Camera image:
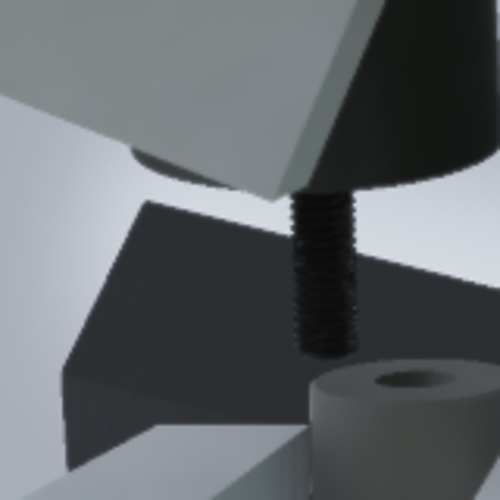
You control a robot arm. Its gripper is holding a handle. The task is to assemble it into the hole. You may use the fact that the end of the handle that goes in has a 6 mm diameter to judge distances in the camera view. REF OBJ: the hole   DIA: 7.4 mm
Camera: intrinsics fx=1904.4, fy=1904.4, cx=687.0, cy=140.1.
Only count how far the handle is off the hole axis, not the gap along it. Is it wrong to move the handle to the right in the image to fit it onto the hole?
No
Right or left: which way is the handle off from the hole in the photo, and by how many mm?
Left, 8 mm
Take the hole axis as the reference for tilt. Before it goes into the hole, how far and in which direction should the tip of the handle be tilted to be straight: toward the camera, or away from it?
11° toward the camera
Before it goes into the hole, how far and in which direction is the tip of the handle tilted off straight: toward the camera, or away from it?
11° away from the camera
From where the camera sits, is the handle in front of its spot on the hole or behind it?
behind
